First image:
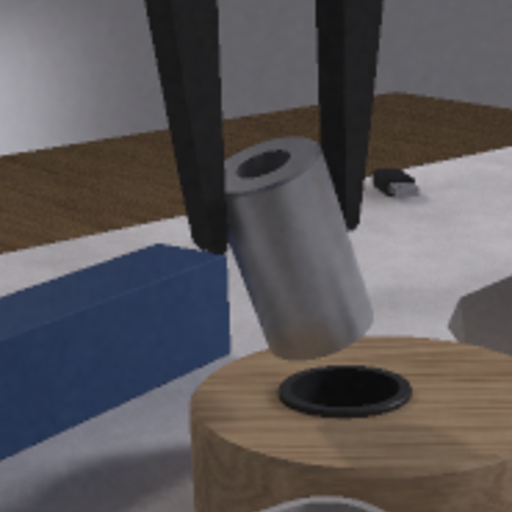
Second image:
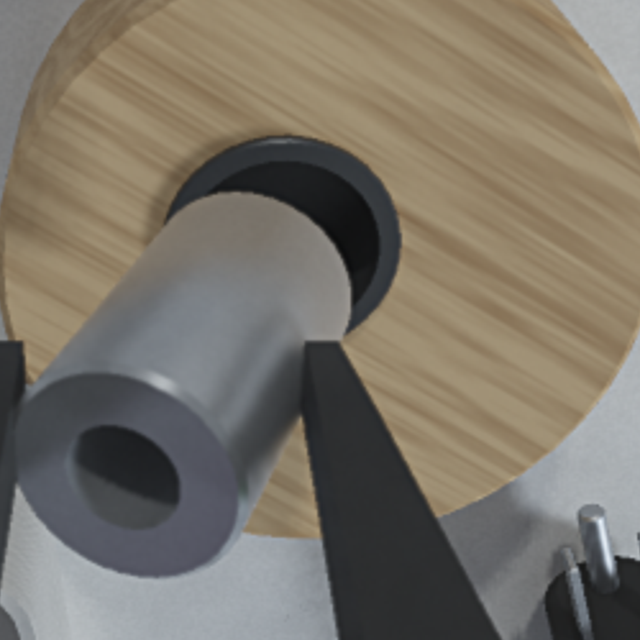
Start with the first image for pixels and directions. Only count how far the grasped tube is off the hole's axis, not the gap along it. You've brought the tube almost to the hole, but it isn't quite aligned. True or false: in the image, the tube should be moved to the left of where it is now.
False
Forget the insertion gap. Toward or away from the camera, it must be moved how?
Away from the camera
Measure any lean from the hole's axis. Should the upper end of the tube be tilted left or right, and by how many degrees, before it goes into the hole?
Right, 16 degrees
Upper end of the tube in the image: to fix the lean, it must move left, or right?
right
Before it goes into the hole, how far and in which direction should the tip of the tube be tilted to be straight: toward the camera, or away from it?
12° toward the camera
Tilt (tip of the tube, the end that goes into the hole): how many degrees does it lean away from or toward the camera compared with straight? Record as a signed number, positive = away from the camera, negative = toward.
12°
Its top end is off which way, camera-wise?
Toward the camera.
